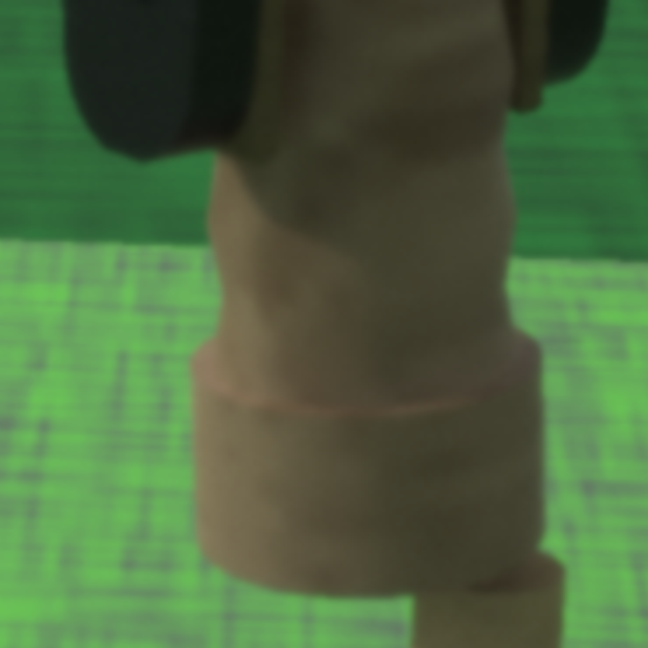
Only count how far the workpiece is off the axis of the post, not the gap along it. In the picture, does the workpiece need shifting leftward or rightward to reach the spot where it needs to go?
It needs shifting rightward.

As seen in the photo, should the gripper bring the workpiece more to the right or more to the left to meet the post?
It should bring it more to the right.

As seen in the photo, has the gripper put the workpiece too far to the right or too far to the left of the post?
It has put it too far to the left.

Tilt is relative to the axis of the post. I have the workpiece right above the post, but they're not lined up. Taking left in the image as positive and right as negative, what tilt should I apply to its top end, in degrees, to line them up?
-4°
